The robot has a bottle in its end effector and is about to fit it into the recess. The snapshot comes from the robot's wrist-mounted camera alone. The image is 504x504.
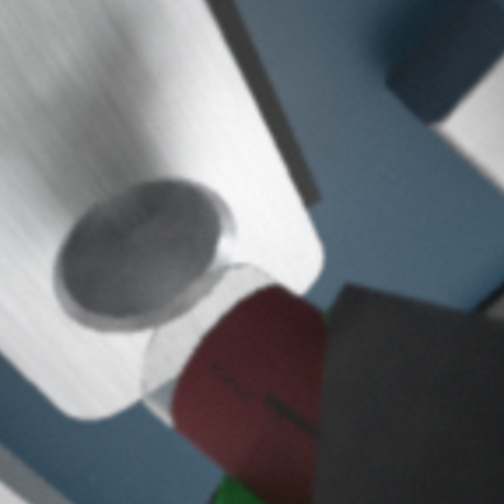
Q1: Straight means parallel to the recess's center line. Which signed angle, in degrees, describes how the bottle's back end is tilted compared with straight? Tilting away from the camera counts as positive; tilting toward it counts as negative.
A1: +9°

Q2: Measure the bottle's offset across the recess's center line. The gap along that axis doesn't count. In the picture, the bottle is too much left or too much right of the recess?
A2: Too much right

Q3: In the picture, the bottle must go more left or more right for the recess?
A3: More left

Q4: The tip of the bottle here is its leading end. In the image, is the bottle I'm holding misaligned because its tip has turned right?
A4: No
